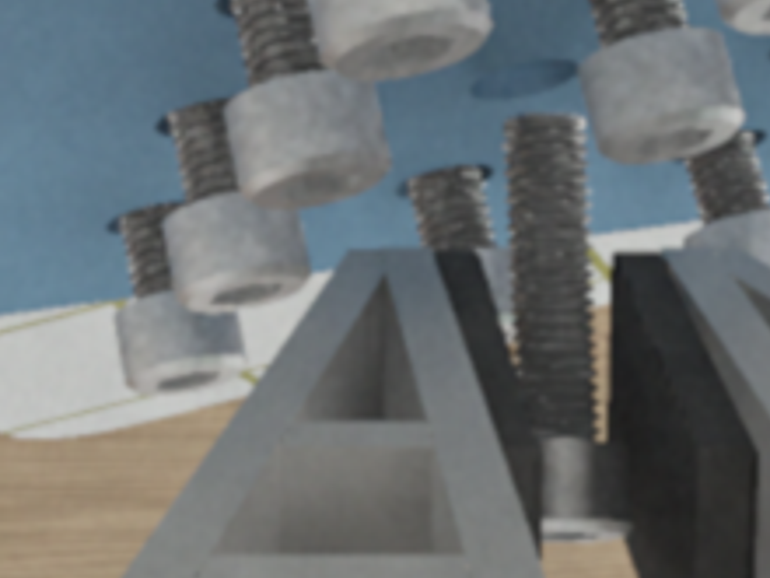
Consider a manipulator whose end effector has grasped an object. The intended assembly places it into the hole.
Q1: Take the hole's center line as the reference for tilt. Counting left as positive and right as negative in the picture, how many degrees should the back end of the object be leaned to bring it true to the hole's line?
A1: -10.8°
